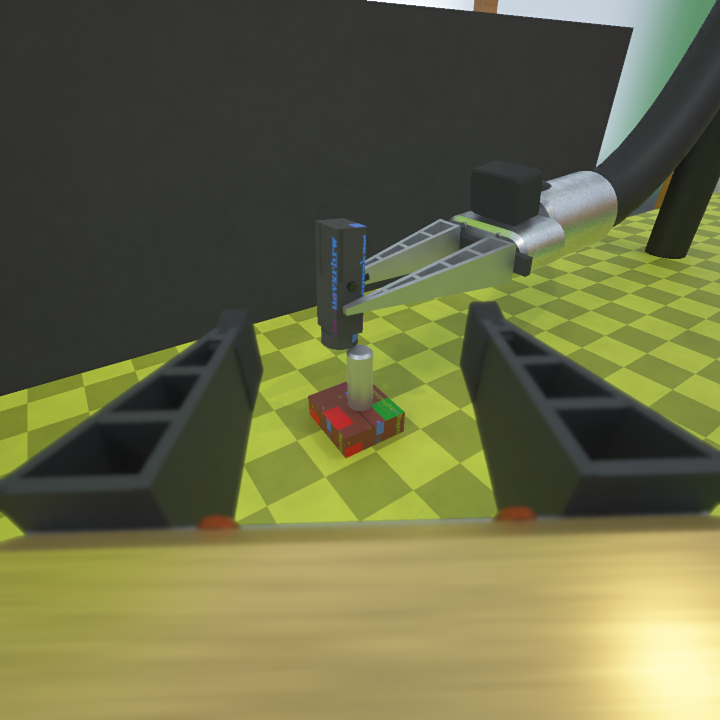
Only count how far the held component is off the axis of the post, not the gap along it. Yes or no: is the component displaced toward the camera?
No

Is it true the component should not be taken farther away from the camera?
Yes

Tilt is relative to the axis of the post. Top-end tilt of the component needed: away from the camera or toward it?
The top end needs tilting 4° toward the camera.

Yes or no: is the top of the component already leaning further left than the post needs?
no

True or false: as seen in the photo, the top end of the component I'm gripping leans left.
False

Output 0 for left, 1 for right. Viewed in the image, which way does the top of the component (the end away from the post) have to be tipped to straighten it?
0

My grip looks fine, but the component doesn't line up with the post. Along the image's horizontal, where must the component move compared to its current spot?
To the right of it.
